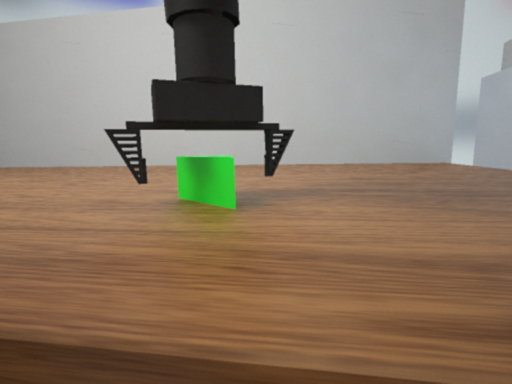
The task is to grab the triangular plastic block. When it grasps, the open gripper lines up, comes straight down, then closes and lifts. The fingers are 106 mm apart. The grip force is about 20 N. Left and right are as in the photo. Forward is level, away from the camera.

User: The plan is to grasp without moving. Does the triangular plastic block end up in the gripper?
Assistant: Yes
